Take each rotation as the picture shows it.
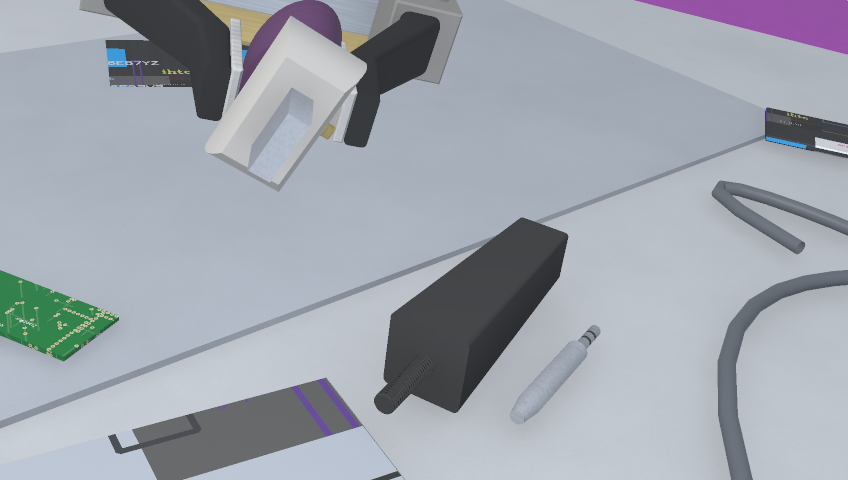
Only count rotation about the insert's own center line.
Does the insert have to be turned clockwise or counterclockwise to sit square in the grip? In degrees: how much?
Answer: 19 degrees counterclockwise

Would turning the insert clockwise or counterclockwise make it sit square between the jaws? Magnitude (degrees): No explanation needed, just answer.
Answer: 19 degrees counterclockwise
